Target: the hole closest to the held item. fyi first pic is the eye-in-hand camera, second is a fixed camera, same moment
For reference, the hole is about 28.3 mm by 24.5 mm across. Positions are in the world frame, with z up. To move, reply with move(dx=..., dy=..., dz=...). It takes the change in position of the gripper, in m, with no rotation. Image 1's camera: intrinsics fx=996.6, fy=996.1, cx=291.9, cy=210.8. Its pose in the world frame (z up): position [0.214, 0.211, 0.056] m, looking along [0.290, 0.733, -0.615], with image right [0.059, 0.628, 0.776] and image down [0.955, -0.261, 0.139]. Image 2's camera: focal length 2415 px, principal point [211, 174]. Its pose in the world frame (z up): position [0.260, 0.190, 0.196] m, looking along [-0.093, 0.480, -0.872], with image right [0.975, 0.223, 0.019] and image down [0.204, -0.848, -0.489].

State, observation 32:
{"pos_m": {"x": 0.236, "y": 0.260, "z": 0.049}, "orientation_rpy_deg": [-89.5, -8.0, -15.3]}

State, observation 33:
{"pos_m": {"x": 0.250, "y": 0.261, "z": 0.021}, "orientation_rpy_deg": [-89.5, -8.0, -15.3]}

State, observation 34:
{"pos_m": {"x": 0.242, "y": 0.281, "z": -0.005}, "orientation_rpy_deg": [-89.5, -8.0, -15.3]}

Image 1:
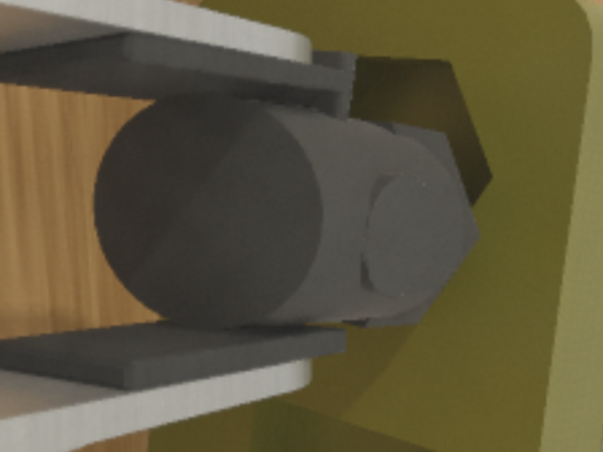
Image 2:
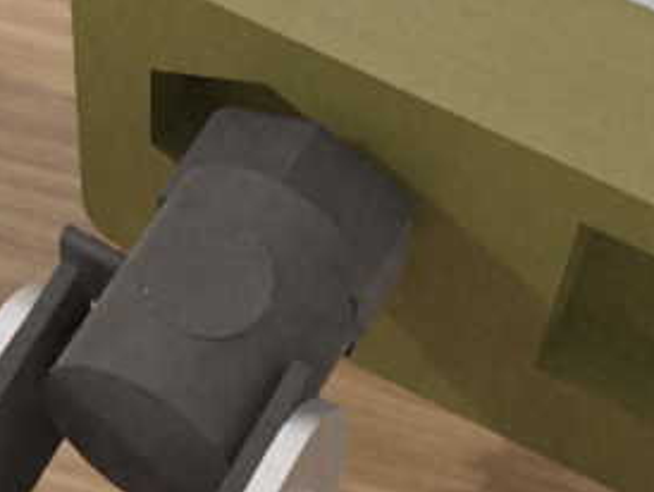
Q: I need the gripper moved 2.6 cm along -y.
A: move(dx=0.000, dy=-0.026, dz=0.000)

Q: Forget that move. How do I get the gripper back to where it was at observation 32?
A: move(dx=-0.006, dy=-0.021, dz=0.054)
